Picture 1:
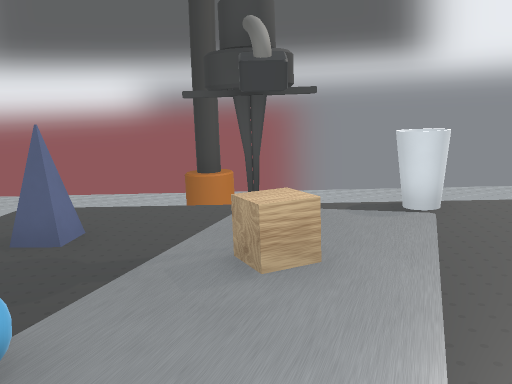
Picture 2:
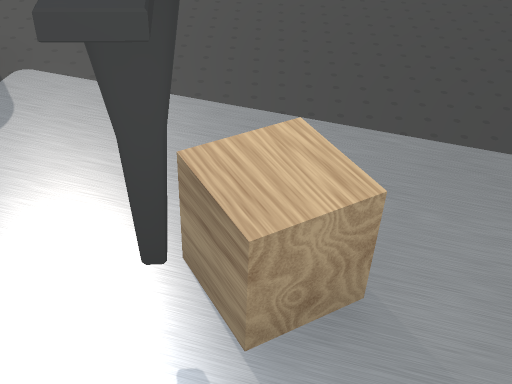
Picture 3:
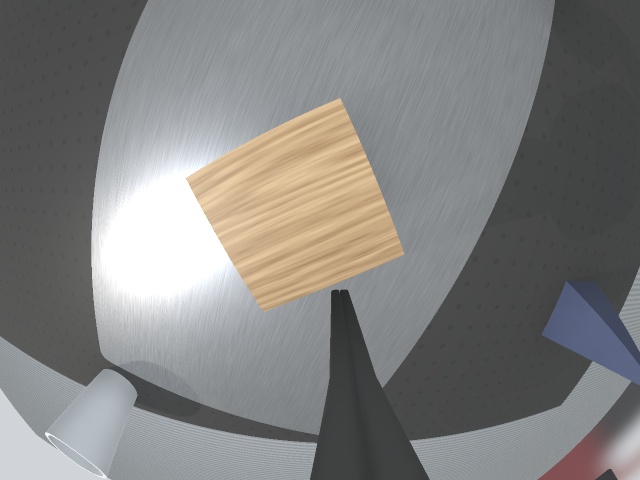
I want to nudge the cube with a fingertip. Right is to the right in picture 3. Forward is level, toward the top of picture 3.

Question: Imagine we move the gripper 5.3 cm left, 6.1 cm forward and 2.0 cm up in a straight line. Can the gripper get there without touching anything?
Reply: No
